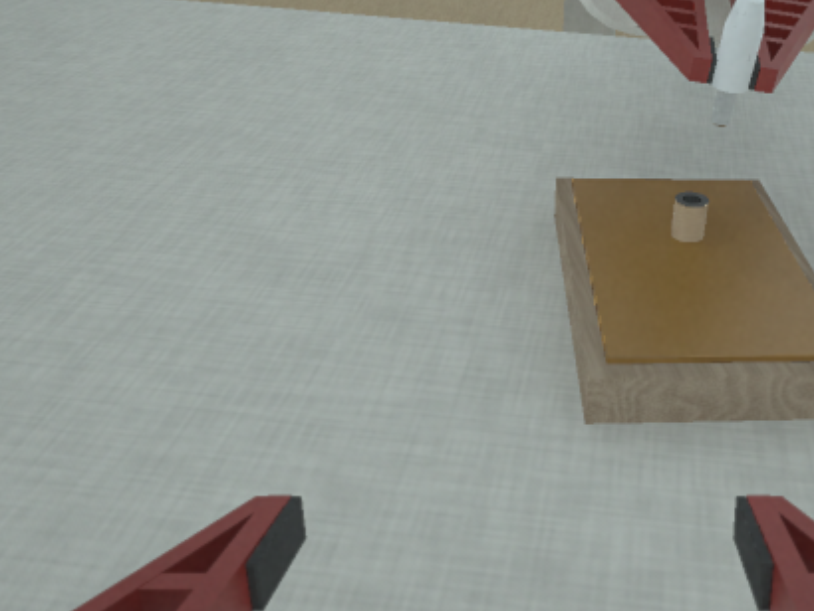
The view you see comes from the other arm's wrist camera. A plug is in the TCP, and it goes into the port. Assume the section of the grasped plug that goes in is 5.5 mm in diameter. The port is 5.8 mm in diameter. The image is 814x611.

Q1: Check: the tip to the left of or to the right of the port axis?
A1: right

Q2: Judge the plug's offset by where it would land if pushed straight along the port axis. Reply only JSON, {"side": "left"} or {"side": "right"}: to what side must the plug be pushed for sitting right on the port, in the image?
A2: {"side": "left"}

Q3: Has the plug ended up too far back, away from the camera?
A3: No

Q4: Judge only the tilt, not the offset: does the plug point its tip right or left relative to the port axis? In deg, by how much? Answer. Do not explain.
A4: 5 degrees left

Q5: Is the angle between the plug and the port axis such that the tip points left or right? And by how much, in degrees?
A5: 5 degrees left
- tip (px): (719, 123)
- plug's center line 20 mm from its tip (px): (737, 52)
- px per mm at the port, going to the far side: 1.4
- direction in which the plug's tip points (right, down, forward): [-0.13, 0.75, 0.65]
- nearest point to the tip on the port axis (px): (704, 113)
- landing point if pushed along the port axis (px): (705, 210)
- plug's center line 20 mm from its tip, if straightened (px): (731, 50)
